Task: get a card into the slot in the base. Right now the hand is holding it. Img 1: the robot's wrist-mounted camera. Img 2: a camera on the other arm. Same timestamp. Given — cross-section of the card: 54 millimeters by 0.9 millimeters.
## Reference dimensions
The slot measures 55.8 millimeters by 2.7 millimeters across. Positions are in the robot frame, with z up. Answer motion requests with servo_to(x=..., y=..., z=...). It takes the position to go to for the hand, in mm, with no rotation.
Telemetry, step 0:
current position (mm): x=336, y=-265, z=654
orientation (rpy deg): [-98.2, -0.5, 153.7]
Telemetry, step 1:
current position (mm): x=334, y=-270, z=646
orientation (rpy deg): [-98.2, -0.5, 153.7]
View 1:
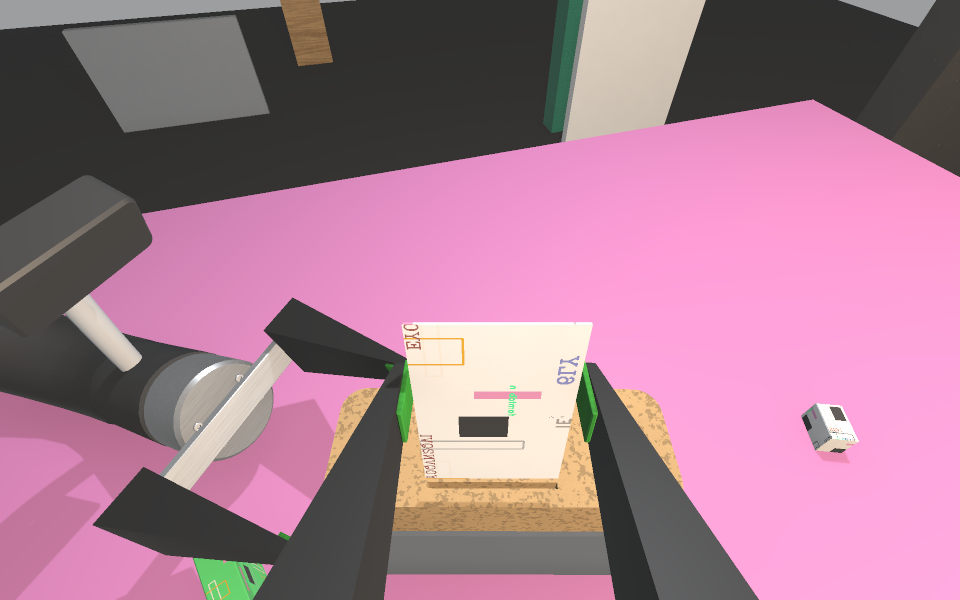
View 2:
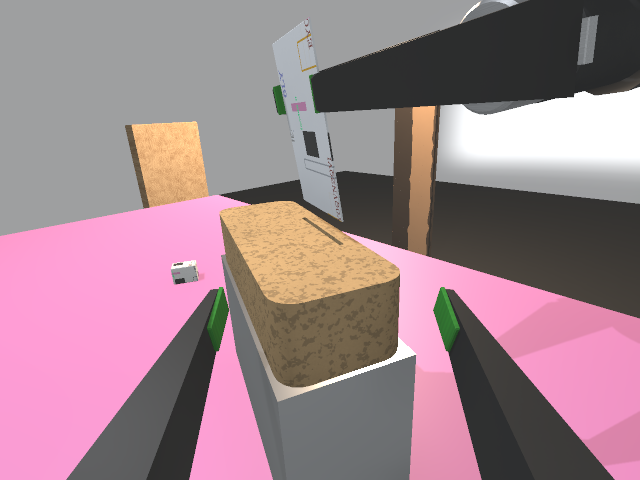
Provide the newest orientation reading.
[-98.2, -0.5, 153.7]
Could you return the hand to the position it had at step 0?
servo_to(x=336, y=-265, z=654)
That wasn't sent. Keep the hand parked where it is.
servo_to(x=334, y=-270, z=646)
